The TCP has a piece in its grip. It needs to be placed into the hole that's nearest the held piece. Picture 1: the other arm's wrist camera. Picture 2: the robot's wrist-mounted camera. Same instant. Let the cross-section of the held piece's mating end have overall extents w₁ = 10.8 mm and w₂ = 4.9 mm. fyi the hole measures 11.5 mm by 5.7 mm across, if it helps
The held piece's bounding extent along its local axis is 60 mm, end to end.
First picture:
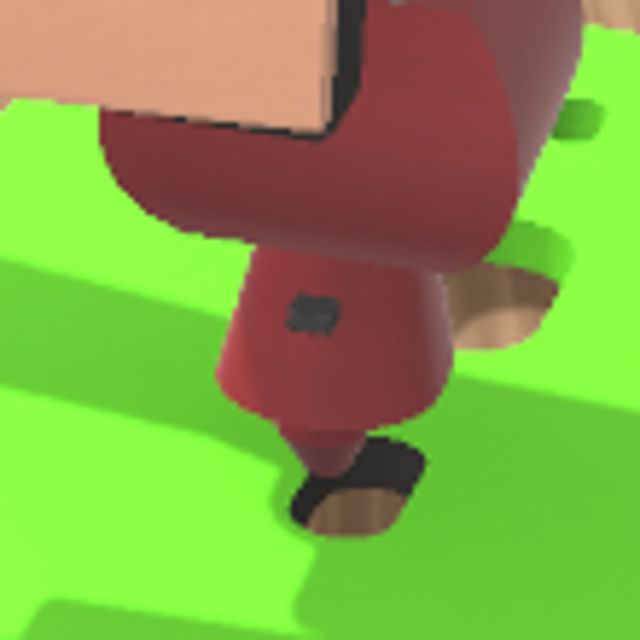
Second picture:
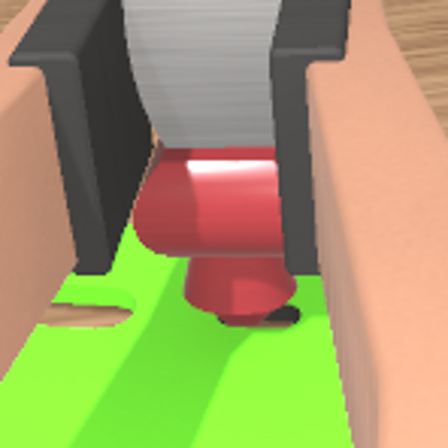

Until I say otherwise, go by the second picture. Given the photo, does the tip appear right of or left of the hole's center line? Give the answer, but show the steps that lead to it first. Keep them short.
Tip at (243, 319), hole at (258, 315)
Gap along the axis ≈ 0.7 mm
Pushed straight in, it lands at (244, 323)
Its miss has a component of 15.3 px left
Scale that way ≈ 7.42 px/mm
Offset = 15.3 / 7.42 = 2.1 mm
Final answer: left
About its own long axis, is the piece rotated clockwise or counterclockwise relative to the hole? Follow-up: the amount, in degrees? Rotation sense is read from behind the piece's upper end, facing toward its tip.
counterclockwise, 3°
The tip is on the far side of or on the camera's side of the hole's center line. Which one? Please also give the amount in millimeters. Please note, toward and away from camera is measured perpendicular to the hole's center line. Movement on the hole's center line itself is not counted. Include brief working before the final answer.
The second picture: tip at (243, 319), hole at (258, 315)
The first picture: tip at (331, 453), hole at (358, 485)
Let g be the gap along the axis, d the offset away from the second picture's camera, and s the offset to the right in the second picture
s ≈ -2.1 mm
In the second picture it looks -0.4 mm out along the axis: 0.79 g + 0.61 d = -0.4
In the first picture it looks -1.5 mm across the axis (right is positive): 1.0 d - 0.01 s = -1.5
Solving: g = 0.7 mm, d = -1.5 mm
Final answer: camera's side, 1.5 mm
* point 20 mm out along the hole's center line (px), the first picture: (381, 139)
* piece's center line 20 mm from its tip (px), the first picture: (352, 107)
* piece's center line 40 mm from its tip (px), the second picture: (215, 47)
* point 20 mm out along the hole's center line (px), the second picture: (245, 189)
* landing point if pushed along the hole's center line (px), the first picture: (331, 464)
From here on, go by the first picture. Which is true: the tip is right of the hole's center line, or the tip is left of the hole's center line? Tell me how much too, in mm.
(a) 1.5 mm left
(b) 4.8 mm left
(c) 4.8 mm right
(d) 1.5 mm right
a
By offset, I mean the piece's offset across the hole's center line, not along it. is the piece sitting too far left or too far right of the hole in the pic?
too far left
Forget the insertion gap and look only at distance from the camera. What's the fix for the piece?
Move it toward the camera.
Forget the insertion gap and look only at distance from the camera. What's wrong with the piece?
Too far from the camera.
